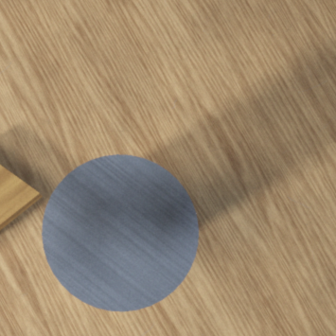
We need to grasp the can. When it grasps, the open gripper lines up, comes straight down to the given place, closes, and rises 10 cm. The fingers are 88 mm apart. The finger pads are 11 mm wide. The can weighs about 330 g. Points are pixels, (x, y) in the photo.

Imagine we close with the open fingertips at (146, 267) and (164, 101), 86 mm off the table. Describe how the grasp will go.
A finger hits the can on the way in.
